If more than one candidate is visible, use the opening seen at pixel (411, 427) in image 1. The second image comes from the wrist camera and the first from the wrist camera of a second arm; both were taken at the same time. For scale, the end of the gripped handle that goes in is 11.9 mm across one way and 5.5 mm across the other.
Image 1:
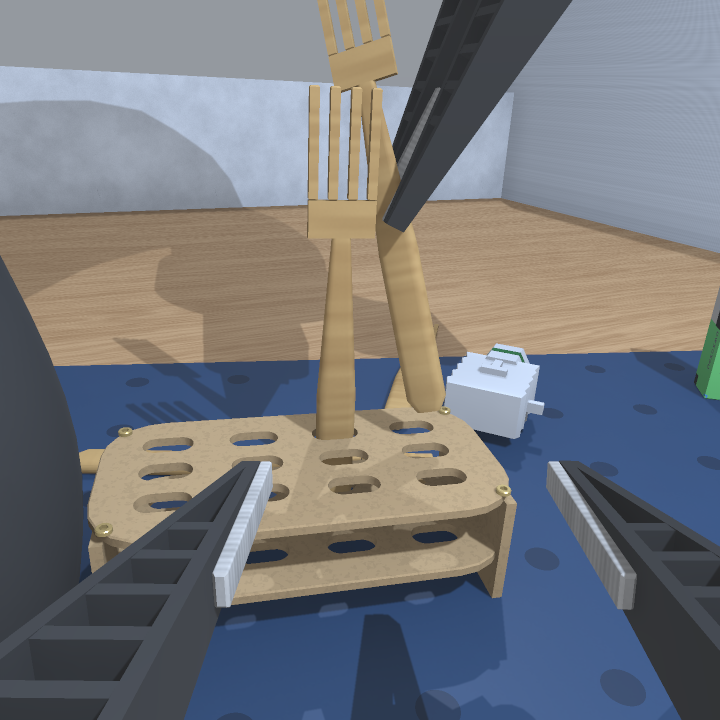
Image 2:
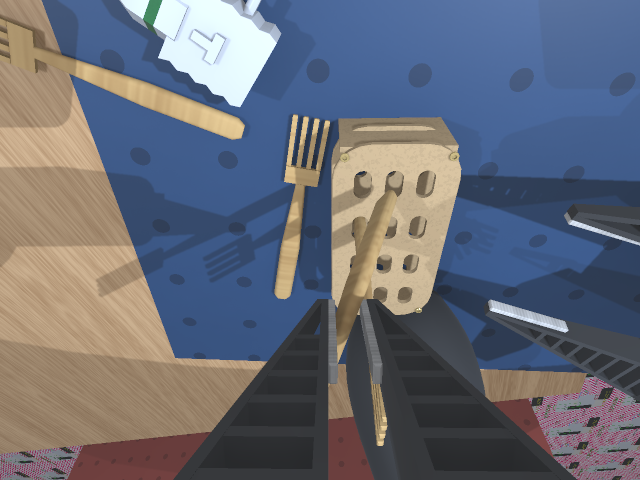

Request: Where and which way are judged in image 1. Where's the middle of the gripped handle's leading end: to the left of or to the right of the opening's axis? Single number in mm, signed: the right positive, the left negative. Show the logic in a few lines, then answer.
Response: Leading end at (428,410), opening at (411,427)
Gap along the axis ≈ 11.0 mm
Pushed straight in, it lands at (425,443)
Its miss has a component of 15.7 px to the right
Scale that way ≈ 3.23 px/mm
Offset = 15.7 / 3.23 = 4.9 mm
So: 4.9

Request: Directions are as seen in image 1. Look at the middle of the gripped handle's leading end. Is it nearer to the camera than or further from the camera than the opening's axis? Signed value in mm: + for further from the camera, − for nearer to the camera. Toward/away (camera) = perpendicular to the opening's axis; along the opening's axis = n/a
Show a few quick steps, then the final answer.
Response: Image 1: leading end at (428,410), opening at (411,427)
Image 2: leading end at (388,195), opening at (362,185)
Let g be the gap along the axis, d the offset away from image 1's camera, and s the offset to the right in image 1
s ≈ 4.9 mm
In image 1 it looks 5.3 mm out along the axis: 0.88 g + 0.48 d - 0.01 s = 5.3
In image 2 it looks 10.3 mm across the axis (right is positive): -0.86 d + 0.5 s = 10.3
Solving: g = 11.1 mm, d = -9.1 mm
So: -9.1

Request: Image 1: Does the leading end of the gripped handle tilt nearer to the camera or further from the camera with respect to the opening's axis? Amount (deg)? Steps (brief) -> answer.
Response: If it were straight, the gripped handle would be seen about 63° from end-on
It's seen about 79° from end-on
Its rear end leans 79 - 63 = 16° further from the camera, so its leading end points nearer to the camera
So: 16° nearer

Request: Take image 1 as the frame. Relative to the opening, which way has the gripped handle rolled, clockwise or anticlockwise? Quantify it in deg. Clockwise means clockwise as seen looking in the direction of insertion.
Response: 31° clockwise

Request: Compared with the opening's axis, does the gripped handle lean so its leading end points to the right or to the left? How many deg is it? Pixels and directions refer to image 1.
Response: 16° right

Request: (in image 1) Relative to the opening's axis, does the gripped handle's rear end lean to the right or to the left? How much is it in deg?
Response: 16° left

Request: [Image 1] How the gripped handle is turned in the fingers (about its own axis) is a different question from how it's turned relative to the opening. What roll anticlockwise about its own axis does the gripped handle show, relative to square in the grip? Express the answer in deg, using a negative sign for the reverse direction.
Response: -30
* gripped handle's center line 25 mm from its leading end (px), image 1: (413,328)
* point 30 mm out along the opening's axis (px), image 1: (418,339)
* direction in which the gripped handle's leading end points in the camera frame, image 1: [0.20, 0.98, 0.10]
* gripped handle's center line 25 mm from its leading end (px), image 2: (373,236)
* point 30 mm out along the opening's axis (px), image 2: (368,224)
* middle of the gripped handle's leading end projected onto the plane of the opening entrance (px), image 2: (385,182)
